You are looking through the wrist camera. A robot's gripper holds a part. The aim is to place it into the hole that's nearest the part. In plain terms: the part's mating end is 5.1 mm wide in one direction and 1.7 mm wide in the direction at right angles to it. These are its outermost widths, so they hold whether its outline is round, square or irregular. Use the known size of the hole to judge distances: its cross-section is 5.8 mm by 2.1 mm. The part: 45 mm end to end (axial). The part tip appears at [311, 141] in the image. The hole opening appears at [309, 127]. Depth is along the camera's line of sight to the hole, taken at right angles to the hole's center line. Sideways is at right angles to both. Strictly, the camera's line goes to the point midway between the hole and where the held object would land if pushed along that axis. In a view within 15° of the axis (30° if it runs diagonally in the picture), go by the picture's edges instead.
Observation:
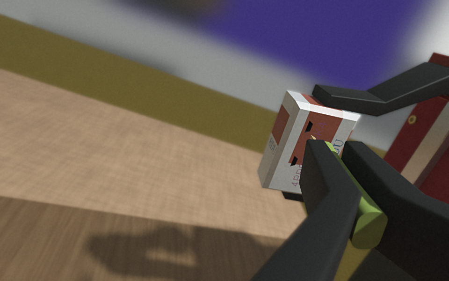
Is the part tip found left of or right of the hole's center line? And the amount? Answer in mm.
2.3 mm left
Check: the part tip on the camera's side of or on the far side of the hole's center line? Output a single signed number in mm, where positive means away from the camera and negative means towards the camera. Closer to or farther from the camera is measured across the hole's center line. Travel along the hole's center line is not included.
-2.9
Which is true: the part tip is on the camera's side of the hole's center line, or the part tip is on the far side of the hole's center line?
camera's side
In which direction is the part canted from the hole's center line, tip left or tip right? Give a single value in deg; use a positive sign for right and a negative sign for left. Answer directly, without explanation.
1.7
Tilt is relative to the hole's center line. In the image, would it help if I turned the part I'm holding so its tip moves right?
No
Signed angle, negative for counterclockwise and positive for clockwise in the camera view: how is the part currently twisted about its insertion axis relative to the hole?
-12.0°
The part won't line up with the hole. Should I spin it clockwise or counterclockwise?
Spin it 12.0° clockwise.
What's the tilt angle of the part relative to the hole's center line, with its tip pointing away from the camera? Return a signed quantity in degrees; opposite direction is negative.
5.4
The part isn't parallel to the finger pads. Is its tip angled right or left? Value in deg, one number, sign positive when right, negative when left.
0.0
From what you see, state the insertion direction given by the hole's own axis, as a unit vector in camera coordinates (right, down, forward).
[-0.06, -0.47, 0.88]
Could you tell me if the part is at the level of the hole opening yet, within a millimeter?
no
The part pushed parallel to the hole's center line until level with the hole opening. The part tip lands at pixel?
[300, 125]
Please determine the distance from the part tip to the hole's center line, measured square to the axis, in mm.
3.7
